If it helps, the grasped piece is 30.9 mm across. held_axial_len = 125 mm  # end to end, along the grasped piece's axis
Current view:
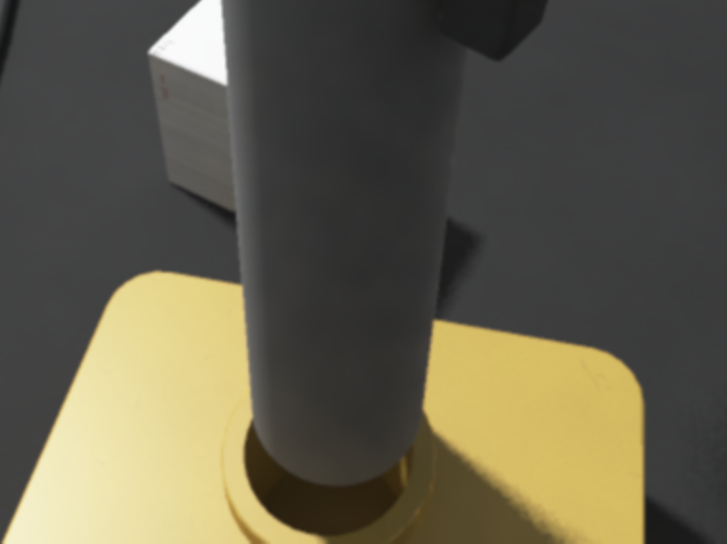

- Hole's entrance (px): (328, 448)
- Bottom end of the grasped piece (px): (337, 399)
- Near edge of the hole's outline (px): (330, 536)
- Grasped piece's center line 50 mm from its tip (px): (341, 227)
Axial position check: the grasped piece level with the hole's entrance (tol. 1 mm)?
No
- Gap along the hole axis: 13.4 mm
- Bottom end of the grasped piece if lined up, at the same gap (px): (327, 410)
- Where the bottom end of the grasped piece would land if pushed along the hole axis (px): (337, 436)
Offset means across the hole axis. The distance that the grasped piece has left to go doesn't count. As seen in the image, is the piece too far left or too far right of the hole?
Too far right
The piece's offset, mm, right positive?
1.8 mm
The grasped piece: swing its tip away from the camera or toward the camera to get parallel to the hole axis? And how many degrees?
Toward, 1°
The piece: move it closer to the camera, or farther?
Closer
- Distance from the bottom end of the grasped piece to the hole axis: 2.8 mm
